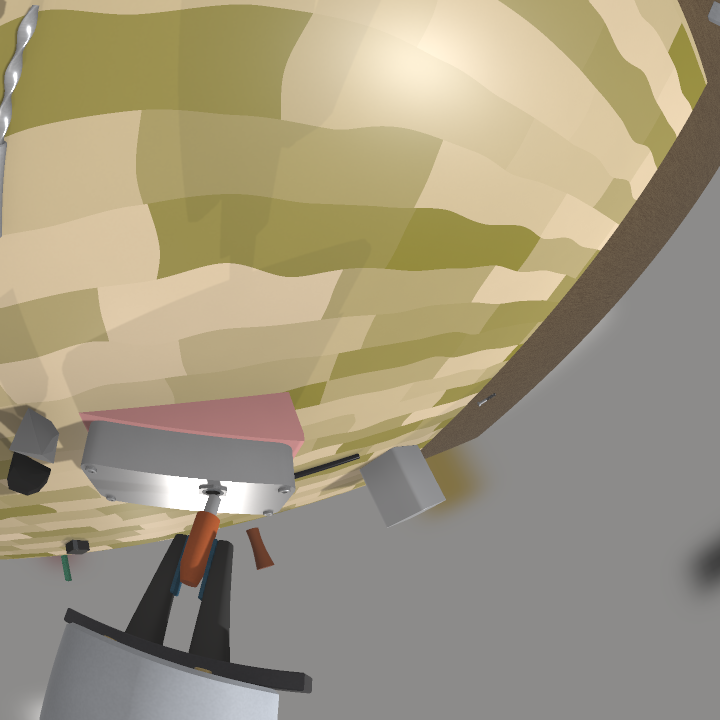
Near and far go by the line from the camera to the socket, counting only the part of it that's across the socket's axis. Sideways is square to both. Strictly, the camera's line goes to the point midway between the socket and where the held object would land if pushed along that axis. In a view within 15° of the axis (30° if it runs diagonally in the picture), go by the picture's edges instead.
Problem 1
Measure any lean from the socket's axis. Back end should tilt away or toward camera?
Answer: away
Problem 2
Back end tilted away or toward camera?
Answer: toward
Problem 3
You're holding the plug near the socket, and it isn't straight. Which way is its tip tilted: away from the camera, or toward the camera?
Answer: away
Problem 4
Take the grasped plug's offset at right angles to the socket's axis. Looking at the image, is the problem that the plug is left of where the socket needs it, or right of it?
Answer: It's right of it.
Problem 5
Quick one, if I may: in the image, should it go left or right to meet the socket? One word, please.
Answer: left
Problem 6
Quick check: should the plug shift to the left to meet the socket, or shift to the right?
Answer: It should shift to the left.
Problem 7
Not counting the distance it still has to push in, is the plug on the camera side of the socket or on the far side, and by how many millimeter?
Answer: On the far side, 2.8 mm.
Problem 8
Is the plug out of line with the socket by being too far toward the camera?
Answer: No
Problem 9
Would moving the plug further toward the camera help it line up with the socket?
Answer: Yes
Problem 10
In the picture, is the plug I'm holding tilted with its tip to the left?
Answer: No
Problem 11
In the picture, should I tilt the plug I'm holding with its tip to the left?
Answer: Yes
